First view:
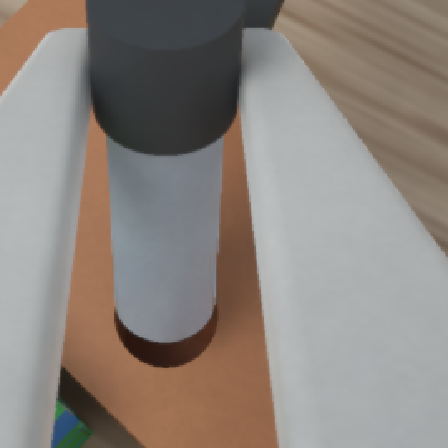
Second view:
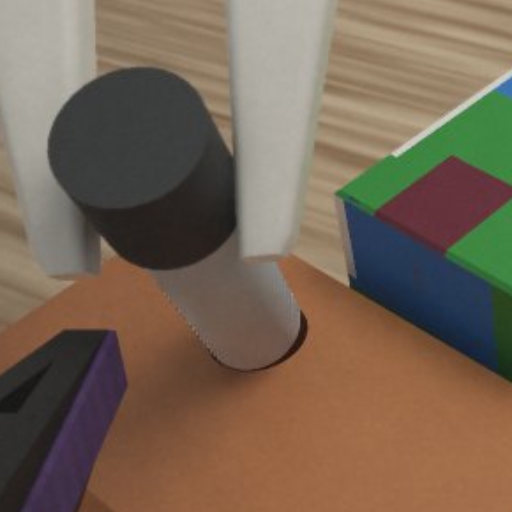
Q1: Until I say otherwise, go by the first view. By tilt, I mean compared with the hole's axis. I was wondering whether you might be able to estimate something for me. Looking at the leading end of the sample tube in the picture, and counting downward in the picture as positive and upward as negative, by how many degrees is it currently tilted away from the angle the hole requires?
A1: +24°
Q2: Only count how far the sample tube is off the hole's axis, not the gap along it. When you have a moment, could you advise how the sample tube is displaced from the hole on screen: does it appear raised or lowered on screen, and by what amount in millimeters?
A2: Raised, 0.9 mm
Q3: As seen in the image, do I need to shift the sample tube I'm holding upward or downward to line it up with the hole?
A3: downward
